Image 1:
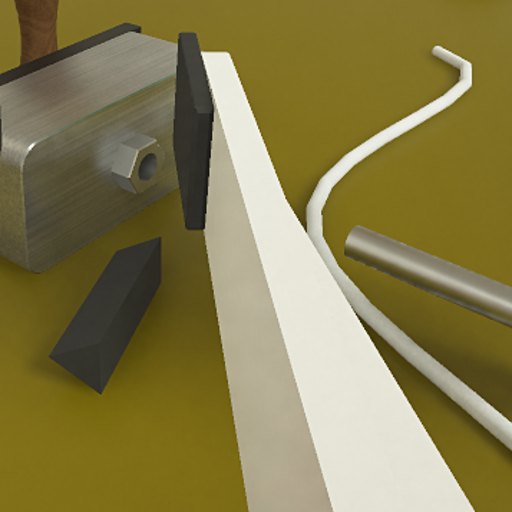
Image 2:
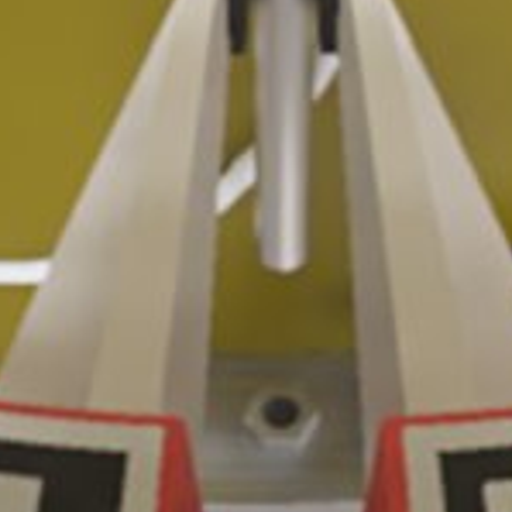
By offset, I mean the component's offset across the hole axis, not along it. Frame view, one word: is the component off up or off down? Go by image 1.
up
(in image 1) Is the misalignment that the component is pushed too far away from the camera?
No
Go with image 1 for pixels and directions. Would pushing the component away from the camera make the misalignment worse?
No
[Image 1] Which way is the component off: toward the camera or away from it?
Toward the camera, 1.2 mm.
